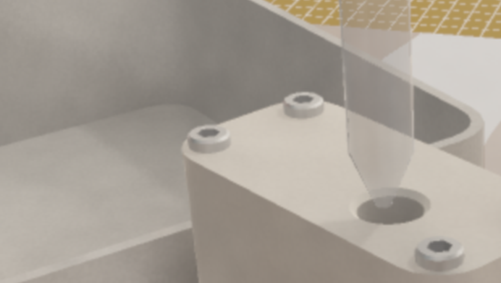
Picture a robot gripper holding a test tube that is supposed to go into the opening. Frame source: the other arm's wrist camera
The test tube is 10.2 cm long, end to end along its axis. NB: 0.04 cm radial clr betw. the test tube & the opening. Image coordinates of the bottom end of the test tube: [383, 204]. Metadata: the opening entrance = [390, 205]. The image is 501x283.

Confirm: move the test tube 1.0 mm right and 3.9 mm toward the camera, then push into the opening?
No. That move goes the wrong way. Shift the test tube 1.0 mm right and 3.9 mm away from the camera. Then push it straight in.
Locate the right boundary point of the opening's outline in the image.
[424, 204]
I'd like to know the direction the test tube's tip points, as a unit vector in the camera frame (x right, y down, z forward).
[0.00, 0.83, 0.55]
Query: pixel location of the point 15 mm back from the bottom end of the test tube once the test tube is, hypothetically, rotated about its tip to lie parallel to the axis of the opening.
[379, 107]
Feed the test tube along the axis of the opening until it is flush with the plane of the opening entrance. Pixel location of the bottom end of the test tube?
[384, 217]
